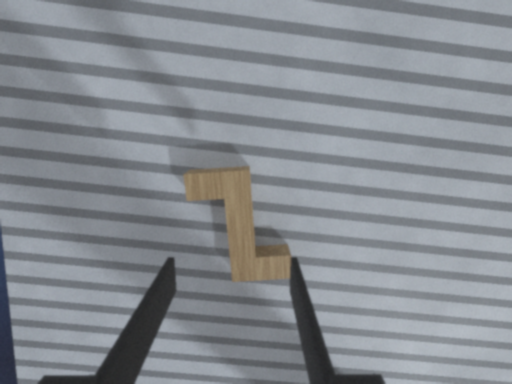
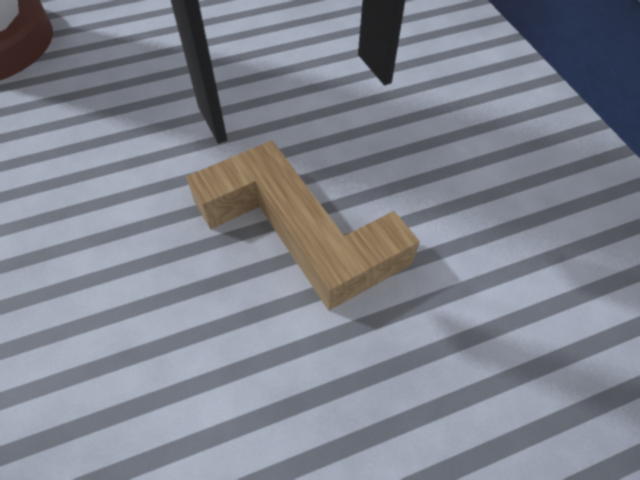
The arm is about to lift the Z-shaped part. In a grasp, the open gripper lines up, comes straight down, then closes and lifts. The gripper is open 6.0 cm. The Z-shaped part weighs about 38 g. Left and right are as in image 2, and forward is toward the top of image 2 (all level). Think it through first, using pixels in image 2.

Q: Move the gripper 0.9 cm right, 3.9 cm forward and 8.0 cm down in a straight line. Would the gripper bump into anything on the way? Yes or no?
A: Path of the gripper's tip: [297, 96] to [319, 164]
Height above the table: 8.9 cm to 0.9 cm
After 7.6 cm, a finger hits the Z-shaped part at [264, 192].
Answer: Yes
